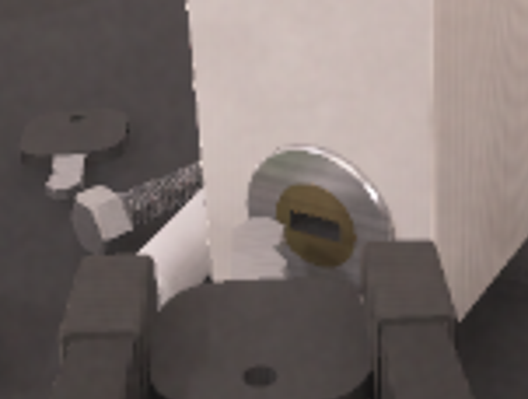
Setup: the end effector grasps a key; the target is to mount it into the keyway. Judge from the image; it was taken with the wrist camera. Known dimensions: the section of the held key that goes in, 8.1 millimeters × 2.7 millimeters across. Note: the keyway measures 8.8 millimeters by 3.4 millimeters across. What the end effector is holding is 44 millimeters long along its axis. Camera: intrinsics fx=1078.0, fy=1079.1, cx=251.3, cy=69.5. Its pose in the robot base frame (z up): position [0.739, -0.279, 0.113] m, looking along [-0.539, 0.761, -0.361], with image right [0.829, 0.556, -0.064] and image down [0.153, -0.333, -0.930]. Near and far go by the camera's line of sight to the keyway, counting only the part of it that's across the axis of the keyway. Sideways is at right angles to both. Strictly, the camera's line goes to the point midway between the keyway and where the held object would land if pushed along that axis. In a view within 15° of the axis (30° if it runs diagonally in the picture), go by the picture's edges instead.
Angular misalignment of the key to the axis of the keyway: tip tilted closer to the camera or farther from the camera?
Farther
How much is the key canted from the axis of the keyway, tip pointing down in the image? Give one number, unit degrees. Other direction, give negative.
-23
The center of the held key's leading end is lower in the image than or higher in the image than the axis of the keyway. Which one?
Higher
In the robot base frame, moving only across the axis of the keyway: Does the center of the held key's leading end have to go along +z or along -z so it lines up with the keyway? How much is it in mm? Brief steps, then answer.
Move down in the image ≈ 5.3 mm, along [0.71, 0.00, -0.70]
Move farther from the camera ≈ -3.4 mm, along [-0.70, 0.00, -0.71]
z: 5.3 × -0.7 + -3.4 × -0.71 = -1.3 mm
Final answer: -z, 1.3 mm
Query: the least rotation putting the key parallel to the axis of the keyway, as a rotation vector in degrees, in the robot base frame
[0, 0, -34]
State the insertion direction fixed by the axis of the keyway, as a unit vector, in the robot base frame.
[0.00, 1.00, 0.00]
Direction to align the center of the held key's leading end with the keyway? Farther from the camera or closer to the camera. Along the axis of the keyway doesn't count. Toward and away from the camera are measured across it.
Closer
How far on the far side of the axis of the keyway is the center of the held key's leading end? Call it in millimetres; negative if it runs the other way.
+3.4
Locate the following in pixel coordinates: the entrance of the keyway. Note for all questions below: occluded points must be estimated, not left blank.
[315, 225]
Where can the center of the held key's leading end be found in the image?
[260, 225]
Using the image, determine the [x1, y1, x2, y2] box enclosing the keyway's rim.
[289, 209, 340, 242]
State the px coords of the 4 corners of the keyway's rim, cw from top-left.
[289, 209], [340, 222], [340, 242], [291, 228]
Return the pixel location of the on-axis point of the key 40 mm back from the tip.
[261, 395]
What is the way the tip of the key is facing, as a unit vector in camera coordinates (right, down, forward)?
[0.01, -0.36, 0.93]
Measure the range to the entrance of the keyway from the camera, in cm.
16.5 cm
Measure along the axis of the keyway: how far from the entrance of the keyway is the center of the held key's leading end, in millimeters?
5.5 mm
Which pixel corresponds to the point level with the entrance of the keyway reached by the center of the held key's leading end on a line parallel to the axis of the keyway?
[280, 209]
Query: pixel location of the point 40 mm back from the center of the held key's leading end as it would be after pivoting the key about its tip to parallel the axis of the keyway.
[79, 370]
